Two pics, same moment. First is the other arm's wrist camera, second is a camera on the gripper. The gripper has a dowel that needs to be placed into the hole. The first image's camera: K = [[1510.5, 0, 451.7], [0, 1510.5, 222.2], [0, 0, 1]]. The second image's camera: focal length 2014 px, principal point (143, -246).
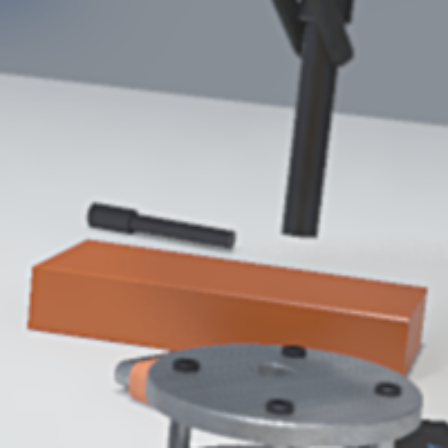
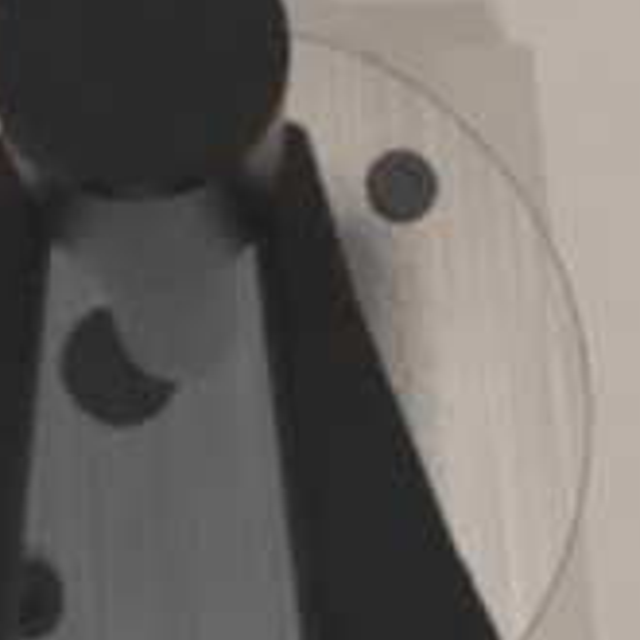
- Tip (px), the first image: (299, 235)
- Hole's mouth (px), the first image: (271, 370)
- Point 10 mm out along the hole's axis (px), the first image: (276, 325)
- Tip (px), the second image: (178, 317)
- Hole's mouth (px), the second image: (121, 360)
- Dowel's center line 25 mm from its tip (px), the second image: (167, 246)
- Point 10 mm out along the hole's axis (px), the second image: (118, 348)
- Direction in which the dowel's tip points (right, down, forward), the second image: [0.04, 0.41, 0.91]
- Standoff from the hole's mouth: 3.08 cm
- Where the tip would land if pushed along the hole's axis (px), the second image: (174, 360)
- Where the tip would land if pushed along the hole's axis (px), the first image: (283, 375)
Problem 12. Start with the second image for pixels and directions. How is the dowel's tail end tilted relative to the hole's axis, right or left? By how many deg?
2° left
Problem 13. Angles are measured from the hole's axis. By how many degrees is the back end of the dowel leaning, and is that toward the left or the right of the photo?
2°, toward the left.
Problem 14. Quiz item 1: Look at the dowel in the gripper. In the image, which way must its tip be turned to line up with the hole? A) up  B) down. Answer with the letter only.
A
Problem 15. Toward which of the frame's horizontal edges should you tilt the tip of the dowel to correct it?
Toward the top edge
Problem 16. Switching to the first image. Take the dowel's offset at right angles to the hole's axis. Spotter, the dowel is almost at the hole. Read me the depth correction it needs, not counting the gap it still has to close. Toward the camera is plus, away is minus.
-3.3 mm
